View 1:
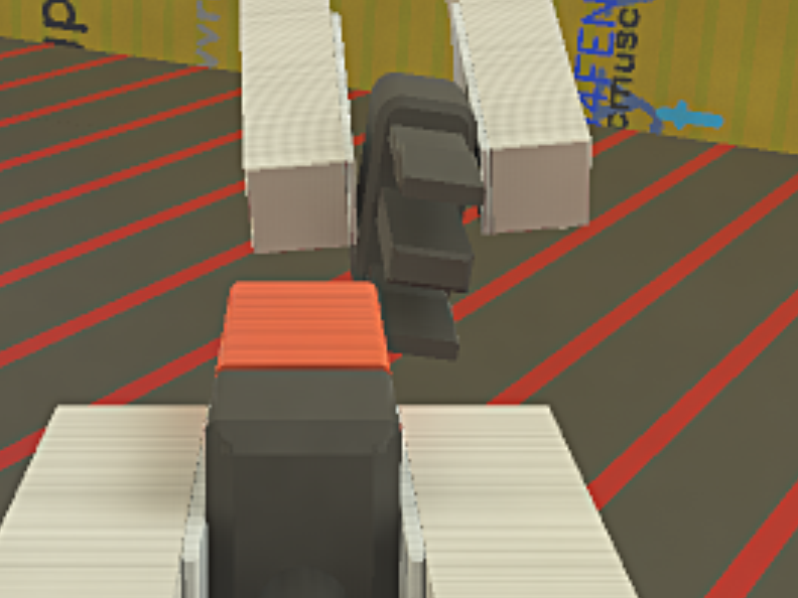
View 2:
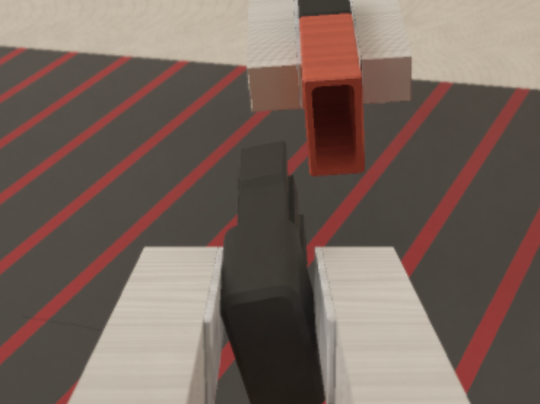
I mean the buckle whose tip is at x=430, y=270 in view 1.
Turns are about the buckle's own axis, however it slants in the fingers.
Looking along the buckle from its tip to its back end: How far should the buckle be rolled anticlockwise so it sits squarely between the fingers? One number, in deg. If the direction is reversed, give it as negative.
+12.9

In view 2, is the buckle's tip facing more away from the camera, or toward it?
away

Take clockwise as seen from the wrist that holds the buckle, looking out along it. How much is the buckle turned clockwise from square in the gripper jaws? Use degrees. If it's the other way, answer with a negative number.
-12.9

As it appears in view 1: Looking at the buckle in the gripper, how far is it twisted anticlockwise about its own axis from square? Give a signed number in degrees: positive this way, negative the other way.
-12.9

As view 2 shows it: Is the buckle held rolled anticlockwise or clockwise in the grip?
anticlockwise
